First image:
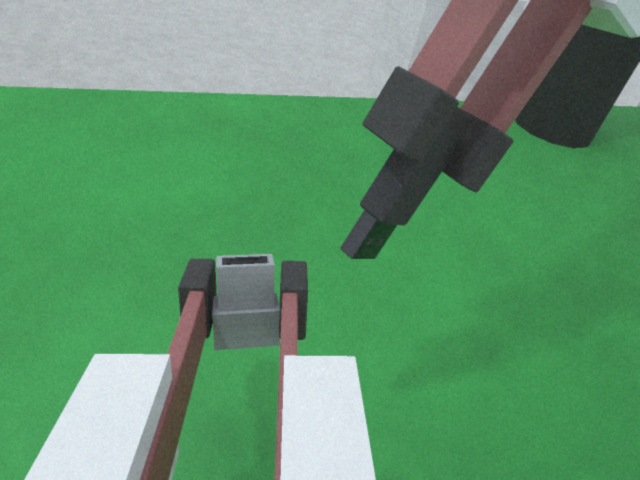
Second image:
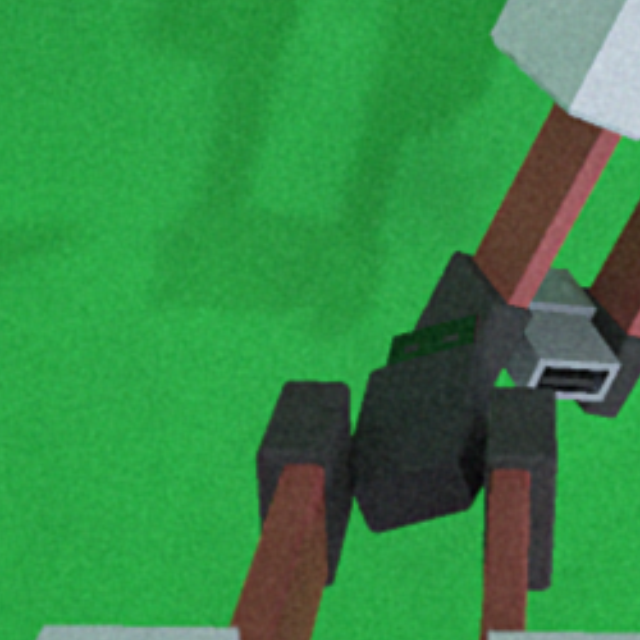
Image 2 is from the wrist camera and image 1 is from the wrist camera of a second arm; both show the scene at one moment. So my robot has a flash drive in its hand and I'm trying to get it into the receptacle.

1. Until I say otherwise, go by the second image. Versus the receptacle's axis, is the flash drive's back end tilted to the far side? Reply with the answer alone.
no
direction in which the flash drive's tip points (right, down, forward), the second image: [-0.06, -0.42, 0.91]
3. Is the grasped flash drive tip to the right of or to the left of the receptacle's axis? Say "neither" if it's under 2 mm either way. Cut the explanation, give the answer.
left
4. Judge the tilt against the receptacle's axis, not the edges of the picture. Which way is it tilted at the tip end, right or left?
right
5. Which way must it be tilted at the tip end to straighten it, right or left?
left
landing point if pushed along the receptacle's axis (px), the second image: (428, 318)
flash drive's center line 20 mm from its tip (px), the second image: (427, 413)
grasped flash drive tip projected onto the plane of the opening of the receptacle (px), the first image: (356, 270)
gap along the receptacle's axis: 4.5 mm
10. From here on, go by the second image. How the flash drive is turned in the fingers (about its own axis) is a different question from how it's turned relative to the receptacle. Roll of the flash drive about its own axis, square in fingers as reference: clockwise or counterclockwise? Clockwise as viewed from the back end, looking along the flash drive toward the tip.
counterclockwise
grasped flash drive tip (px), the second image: (440, 338)
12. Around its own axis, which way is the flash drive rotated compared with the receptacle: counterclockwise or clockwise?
counterclockwise
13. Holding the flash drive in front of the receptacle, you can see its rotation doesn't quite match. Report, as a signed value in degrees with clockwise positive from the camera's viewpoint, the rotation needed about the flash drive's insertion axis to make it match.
+38 degrees
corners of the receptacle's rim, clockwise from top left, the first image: (221, 257), (267, 255), (269, 263), (221, 265)
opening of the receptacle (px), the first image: (245, 260)
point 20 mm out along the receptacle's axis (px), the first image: (243, 187)
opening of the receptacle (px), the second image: (572, 380)
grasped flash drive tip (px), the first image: (357, 254)
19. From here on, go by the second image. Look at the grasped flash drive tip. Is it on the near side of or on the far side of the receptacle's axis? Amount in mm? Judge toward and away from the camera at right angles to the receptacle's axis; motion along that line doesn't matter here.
26.7 mm to the near side
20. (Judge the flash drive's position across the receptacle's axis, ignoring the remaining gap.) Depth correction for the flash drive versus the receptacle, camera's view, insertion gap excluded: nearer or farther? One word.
farther
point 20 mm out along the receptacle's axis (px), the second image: (631, 469)
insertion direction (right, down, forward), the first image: [-0.04, 0.93, 0.36]
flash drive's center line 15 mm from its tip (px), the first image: (389, 205)
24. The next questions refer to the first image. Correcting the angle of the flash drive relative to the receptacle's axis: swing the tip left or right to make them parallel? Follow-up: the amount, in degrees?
28 degrees right
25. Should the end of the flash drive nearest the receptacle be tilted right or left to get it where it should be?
right
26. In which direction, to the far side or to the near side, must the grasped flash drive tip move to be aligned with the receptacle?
far side
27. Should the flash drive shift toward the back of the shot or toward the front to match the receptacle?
Toward the back
